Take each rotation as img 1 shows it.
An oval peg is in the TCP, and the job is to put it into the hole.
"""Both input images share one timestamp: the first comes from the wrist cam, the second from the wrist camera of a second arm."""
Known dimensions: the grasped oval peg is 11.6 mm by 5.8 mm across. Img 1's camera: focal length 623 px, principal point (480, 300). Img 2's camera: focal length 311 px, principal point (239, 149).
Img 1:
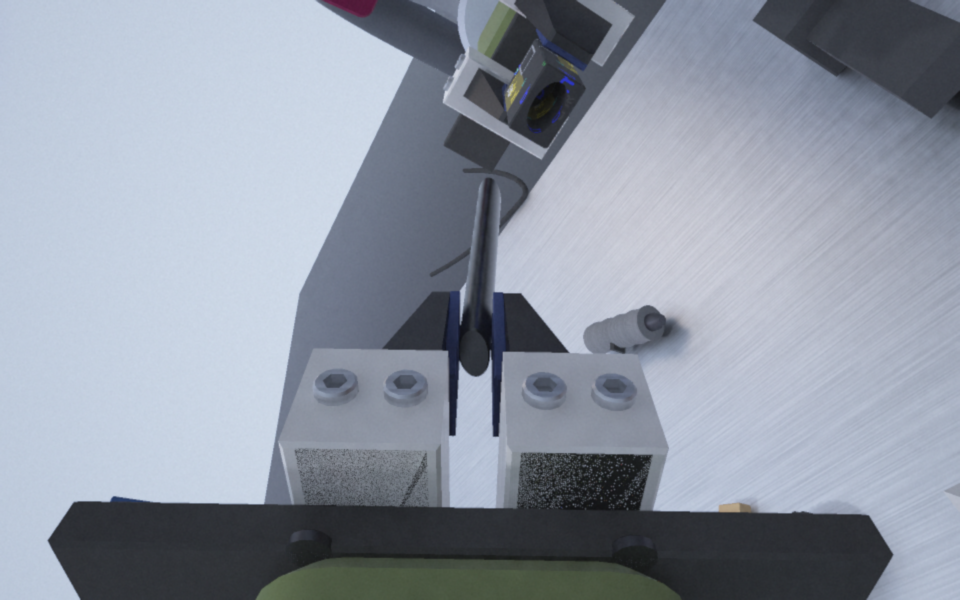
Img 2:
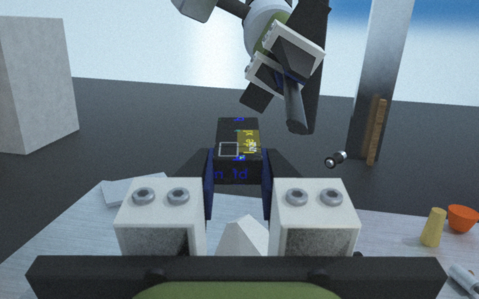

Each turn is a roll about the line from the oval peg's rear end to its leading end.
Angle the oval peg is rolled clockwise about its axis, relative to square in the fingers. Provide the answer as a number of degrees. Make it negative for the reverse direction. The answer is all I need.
-4
